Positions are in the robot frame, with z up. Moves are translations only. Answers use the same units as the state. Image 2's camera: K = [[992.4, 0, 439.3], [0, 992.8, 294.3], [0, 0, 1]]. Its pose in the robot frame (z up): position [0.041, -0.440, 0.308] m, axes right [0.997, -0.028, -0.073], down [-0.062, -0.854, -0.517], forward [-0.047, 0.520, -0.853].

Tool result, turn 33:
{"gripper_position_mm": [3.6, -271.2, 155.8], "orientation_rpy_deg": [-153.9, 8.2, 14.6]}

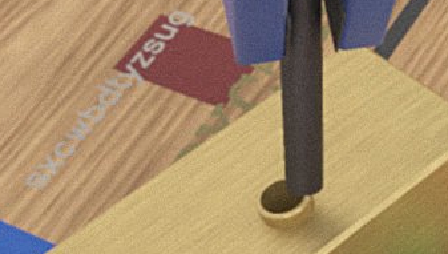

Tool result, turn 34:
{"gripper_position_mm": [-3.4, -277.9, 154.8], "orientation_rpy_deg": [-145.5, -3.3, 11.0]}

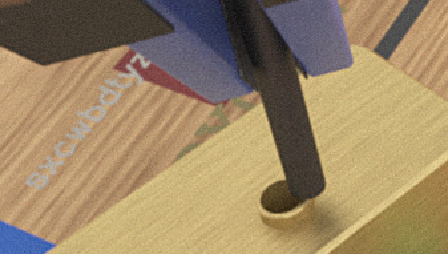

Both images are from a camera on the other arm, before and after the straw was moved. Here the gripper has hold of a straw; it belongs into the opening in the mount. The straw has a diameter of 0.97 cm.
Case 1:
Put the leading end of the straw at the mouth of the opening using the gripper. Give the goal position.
[-10.3, -279.1, 152.5]

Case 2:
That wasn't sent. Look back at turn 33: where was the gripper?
[3.6, -271.2, 155.8]

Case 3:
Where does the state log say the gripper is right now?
[-3.4, -277.9, 154.8]
